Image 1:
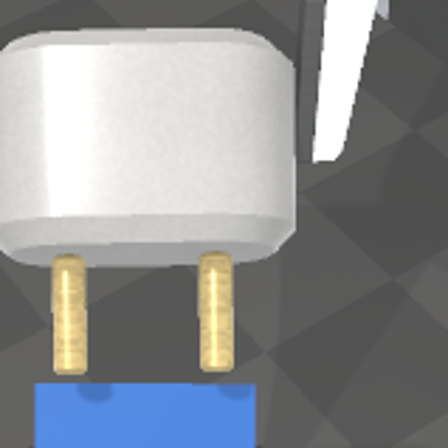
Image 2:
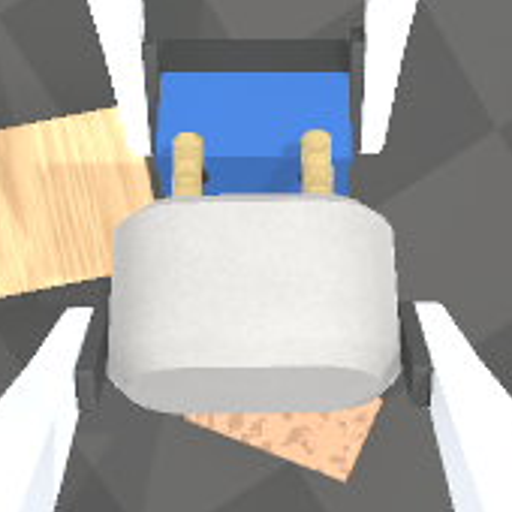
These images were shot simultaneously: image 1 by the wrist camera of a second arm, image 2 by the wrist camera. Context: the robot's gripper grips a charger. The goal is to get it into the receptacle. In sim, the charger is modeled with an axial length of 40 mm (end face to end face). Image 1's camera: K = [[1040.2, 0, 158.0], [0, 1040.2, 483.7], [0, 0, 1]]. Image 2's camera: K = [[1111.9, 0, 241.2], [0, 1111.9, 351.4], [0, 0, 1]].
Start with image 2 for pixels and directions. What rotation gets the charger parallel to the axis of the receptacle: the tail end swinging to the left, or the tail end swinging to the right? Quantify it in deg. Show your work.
Tip at [251, 136]
30 mm back along its center line: [253, 320]
If it were straight, that would be at [248, 319]
The difference has a component of 4.7 px to the right
At about 7.25 px/mm, that's 4.7 / 7.25 = 0.6 mm
Its tail end leans asin(0.6 / 30) = 1° that way, so its tip points to the left
So: left, 1°
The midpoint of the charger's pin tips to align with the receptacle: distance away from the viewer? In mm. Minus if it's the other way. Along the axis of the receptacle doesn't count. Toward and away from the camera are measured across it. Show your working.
Image 2: tip at [251, 136], receptacle at [253, 177]
Image 1: tip at [144, 372], receptacle at [145, 385]
Let g be the gap along the axis, d the offset away from image 2's camera, and s the offset to the right in image 2
s ≈ -0.4 mm
In image 2 it looks -5.9 mm out along the axis: 0.84 g + 0.54 d = -5.9
In image 1 it looks 1.6 mm out along the axis: 1.0 g - 0.03 d = 1.6
Solving: g = 1.2 mm, d = -12.8 mm
So: +12.8
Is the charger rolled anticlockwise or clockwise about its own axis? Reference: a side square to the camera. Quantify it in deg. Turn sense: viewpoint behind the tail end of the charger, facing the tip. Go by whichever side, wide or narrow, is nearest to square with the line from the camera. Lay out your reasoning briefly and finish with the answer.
Across its tip, its midline runs from [174, 138] to [330, 135]
Square to the camera, that would run from [174, 137] to [330, 136]
So it's rolled about 1° anticlockwise
So: anticlockwise, 1°
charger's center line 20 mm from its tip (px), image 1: [141, 217]
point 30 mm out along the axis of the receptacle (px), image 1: [146, 170]
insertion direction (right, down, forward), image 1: [0.00, 1.00, 0.06]
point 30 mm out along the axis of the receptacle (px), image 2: [250, 348]
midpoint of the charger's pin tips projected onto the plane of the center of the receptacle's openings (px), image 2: [252, 130]
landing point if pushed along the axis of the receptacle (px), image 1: [144, 381]
